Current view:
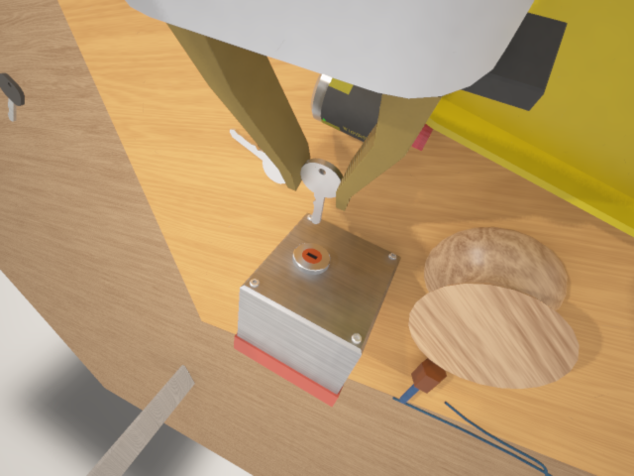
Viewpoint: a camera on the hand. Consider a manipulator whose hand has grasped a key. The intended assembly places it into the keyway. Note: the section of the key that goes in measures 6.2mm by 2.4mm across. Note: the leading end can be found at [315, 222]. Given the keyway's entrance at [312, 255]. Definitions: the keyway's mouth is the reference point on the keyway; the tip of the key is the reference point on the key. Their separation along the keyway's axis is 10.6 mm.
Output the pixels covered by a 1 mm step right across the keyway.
1.7
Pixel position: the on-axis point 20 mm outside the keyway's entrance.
[318, 231]
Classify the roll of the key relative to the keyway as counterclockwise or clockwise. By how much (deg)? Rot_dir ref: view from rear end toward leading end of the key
Hard to tell from this view: somewhere between 22° clockwise and 9° counterclockwise. I'd look again from closer, or from another side.
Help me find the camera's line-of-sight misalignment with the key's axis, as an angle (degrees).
34°
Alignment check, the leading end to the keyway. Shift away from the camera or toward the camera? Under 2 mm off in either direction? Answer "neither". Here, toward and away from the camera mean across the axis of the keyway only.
Toward
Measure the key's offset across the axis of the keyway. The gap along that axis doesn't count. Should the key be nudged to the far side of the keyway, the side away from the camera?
No
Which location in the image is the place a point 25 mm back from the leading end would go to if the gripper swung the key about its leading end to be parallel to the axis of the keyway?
[323, 189]
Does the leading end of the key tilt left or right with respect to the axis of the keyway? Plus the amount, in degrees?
Right, 3°
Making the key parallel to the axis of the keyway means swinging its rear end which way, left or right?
Right
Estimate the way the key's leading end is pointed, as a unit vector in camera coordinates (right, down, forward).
[-0.09, 0.50, 0.86]
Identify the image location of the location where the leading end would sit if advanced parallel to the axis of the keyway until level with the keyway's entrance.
[311, 234]
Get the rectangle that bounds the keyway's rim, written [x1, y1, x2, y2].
[306, 252, 318, 259]
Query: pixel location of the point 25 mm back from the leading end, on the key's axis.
[319, 197]
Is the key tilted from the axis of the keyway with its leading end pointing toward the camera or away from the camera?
Away
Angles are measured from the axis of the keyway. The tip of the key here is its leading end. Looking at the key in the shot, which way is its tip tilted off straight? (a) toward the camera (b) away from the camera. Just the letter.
b
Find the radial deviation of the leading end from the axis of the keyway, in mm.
18 mm
